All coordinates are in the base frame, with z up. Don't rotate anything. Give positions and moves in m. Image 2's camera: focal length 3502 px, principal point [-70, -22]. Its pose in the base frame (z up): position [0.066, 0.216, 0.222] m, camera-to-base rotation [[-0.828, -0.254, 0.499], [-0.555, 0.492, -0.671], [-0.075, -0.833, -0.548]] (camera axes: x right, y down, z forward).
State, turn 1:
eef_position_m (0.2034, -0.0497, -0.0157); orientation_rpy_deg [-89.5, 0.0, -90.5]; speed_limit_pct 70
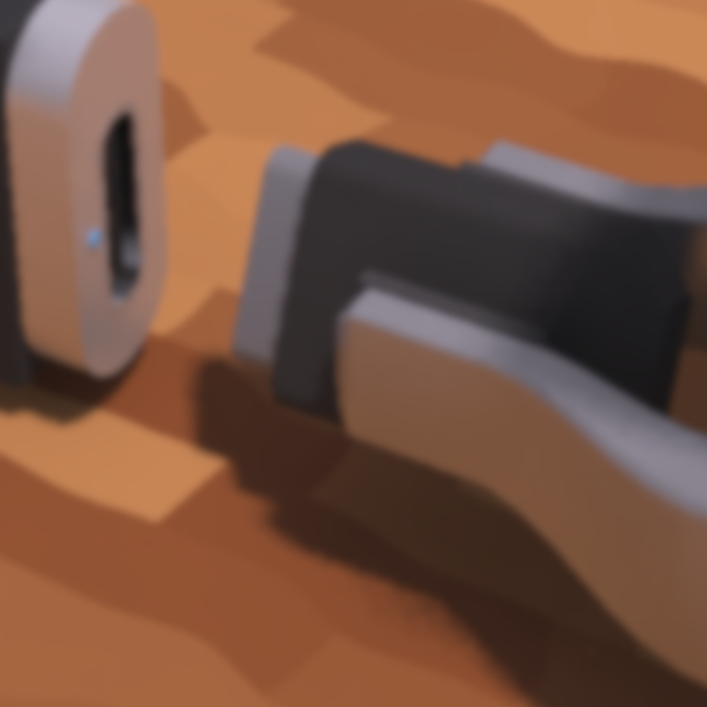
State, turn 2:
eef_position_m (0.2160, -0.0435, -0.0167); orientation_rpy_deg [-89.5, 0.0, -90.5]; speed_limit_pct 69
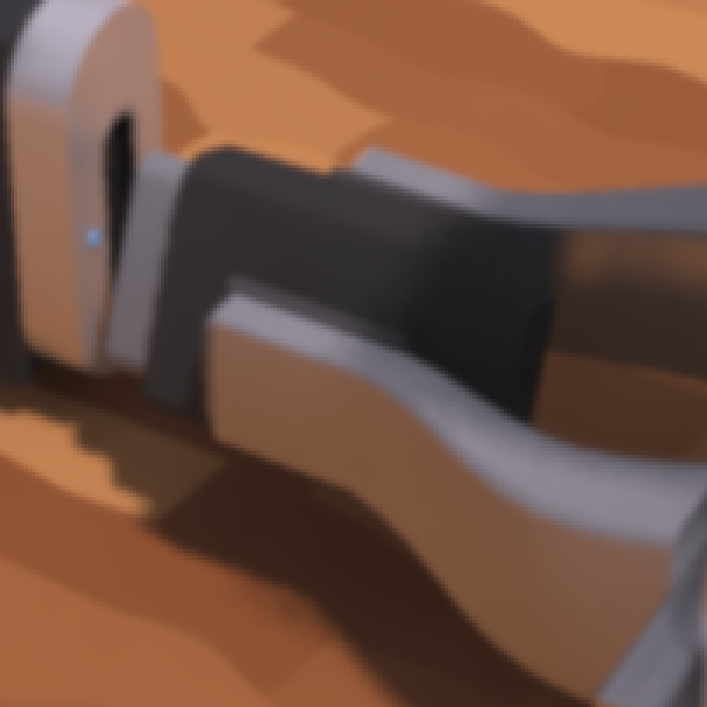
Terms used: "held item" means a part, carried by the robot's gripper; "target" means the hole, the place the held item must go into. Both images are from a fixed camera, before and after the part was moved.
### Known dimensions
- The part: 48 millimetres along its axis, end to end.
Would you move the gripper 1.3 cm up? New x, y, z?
(0.2160, -0.0435, -0.0037)

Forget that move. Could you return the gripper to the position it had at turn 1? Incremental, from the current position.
(-0.0126, -0.0062, 0.0010)
